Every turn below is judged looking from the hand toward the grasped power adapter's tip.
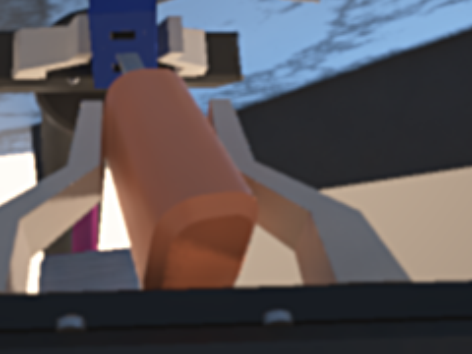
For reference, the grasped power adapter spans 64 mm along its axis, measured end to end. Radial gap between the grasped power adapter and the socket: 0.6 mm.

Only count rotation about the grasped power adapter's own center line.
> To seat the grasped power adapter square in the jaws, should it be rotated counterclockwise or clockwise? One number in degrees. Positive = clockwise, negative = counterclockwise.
-8
